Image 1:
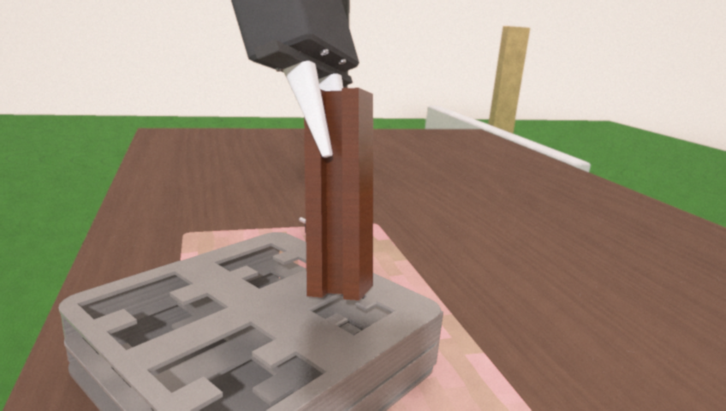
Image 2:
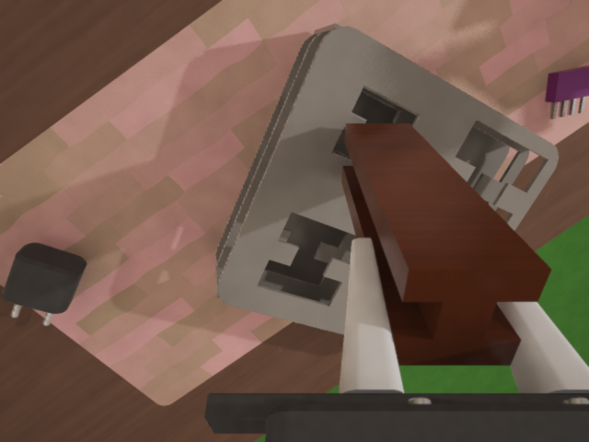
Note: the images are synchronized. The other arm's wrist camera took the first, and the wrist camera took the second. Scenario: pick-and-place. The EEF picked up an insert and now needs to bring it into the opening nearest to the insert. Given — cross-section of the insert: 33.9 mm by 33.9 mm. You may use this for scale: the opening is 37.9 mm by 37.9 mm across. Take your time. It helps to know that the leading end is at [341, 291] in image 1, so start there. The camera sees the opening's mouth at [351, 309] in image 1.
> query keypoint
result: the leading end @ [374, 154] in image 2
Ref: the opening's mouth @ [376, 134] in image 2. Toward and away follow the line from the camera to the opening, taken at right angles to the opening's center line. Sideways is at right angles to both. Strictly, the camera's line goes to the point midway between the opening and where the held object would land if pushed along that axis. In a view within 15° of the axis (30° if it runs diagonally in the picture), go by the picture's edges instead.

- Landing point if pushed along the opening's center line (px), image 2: [367, 150]
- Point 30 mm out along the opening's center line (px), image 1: [354, 267]
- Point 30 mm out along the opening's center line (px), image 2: [400, 144]
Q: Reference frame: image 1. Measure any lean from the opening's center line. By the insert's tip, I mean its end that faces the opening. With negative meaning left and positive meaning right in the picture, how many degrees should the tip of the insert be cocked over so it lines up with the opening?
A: -4°
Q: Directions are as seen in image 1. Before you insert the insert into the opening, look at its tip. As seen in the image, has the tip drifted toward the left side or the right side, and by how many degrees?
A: The right side, 4 degrees
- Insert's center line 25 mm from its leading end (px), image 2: [383, 171]
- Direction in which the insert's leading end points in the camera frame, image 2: [0.00, -0.50, 0.87]
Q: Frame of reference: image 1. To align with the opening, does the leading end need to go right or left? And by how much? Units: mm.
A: Right, 7.5 mm
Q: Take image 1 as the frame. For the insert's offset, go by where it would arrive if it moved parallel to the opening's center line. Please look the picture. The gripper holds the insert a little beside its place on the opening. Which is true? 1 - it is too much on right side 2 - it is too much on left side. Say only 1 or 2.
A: 2
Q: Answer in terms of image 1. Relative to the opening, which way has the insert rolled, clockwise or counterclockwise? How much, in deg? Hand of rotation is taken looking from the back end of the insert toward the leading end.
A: Counterclockwise, 26 degrees
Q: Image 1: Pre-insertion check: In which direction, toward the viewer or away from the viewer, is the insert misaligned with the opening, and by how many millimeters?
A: Away from the viewer, 6.8 mm
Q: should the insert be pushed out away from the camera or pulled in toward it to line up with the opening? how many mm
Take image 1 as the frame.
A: pulled in toward the camera, 6.8 mm
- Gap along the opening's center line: 9.2 mm
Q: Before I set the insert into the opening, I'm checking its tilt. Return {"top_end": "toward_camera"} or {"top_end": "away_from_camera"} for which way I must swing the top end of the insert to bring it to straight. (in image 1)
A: {"top_end": "toward_camera"}
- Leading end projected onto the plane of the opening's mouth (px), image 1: [340, 303]
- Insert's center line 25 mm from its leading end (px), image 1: [340, 252]
